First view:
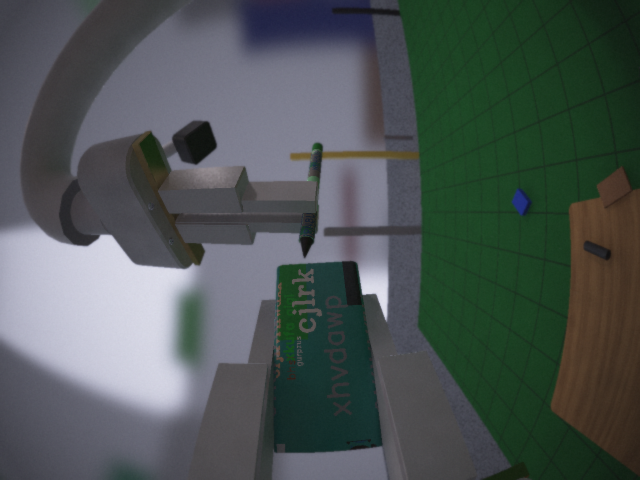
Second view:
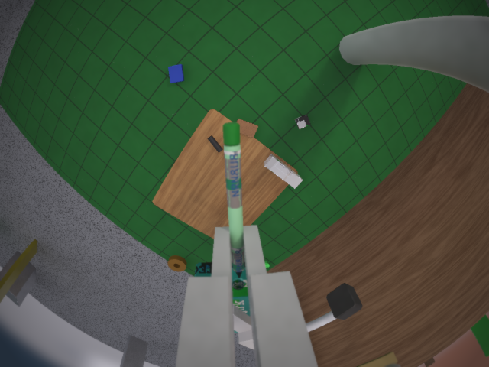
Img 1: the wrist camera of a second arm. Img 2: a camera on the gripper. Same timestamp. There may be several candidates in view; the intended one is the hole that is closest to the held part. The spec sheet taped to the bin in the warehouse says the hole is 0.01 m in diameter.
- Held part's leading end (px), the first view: (304,258)
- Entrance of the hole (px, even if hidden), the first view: (307,275)
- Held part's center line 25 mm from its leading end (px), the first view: (308,223)
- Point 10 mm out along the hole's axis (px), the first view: (306,259)
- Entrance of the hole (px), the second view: (238,283)
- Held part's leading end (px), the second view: (239,277)
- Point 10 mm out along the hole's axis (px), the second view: (237,277)
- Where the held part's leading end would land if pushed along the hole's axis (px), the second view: (239,284)
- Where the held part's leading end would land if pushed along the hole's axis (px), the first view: (304,274)
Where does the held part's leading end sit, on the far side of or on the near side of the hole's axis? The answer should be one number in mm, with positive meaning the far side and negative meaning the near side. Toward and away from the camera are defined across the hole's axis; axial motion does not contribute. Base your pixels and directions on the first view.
-1.1
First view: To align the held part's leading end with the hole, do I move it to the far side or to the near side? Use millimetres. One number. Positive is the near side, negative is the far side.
-1.1
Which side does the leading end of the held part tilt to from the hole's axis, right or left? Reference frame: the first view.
Left
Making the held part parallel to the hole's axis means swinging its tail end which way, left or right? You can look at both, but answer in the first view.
Left
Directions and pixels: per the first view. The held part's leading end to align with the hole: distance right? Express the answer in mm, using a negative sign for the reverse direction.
1.0
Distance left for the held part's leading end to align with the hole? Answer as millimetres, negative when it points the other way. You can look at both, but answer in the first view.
-1.0
